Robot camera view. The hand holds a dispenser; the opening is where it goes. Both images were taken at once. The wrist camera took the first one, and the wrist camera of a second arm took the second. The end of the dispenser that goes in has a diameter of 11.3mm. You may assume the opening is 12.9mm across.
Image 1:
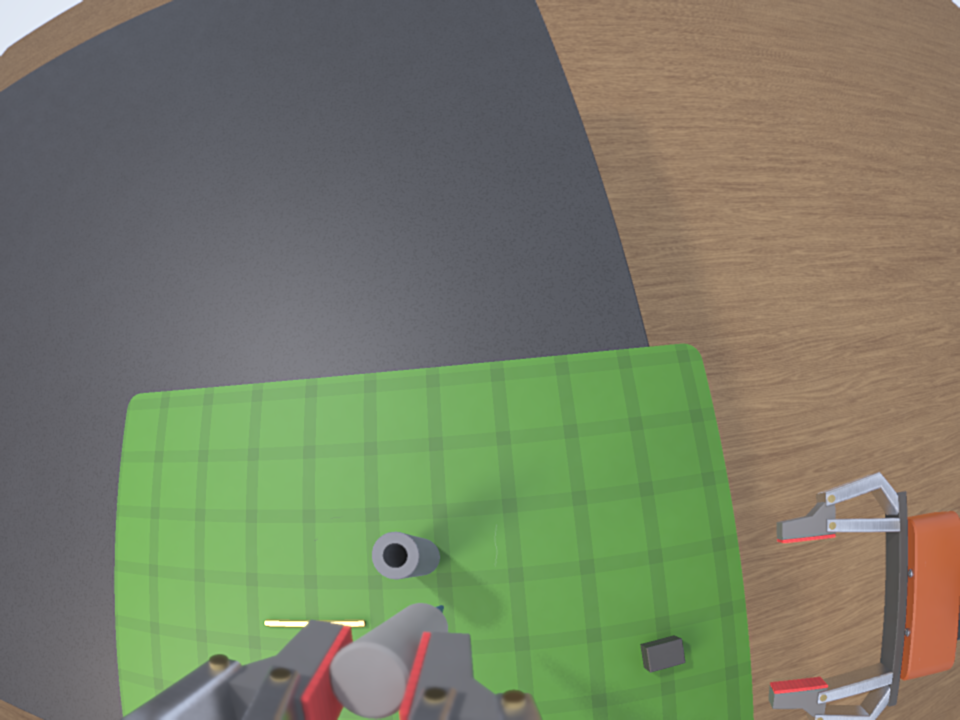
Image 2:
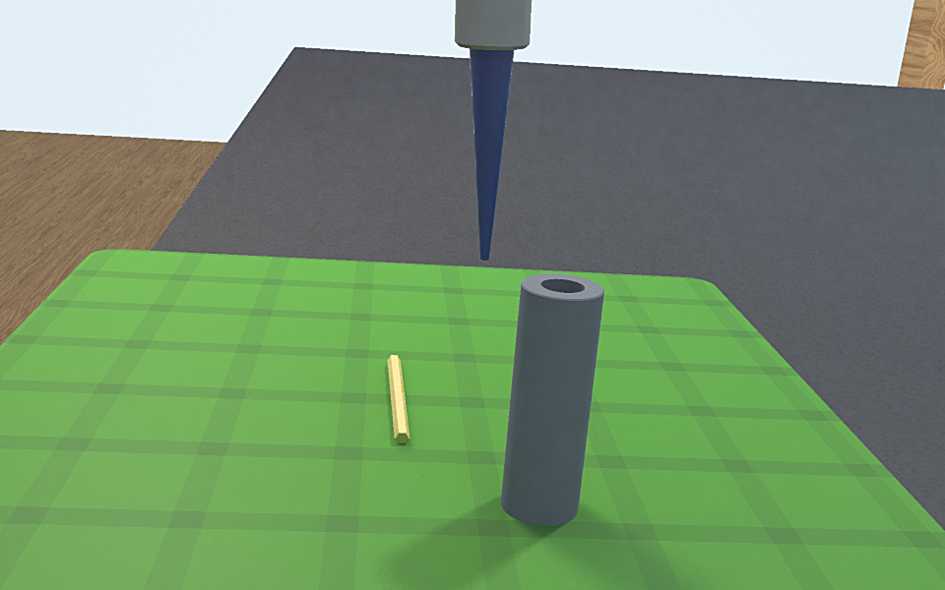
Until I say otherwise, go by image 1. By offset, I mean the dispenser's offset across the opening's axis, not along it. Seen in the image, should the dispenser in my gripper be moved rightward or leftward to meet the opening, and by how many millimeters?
Leftward, 25 mm

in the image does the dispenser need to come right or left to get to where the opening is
left

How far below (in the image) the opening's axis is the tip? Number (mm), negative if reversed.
+24

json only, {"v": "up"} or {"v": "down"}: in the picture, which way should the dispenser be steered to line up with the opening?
{"v": "up"}

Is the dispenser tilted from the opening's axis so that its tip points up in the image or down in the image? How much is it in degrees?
3° up

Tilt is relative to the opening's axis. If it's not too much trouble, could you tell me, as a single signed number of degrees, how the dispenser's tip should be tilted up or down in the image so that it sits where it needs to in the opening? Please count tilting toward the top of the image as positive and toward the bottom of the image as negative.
-3°
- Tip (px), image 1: [441, 607]
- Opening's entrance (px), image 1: [395, 555]
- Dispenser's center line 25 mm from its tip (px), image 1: [434, 615]
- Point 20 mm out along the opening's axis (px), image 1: [385, 554]
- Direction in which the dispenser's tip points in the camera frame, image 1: [0.04, 0.36, 0.93]
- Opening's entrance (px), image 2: [562, 285]
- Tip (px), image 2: [484, 259]
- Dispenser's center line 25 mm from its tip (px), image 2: [487, 165]
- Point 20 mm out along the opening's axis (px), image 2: [569, 219]
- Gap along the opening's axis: 14 mm
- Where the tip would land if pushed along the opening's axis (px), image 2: [480, 308]
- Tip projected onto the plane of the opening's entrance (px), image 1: [445, 604]
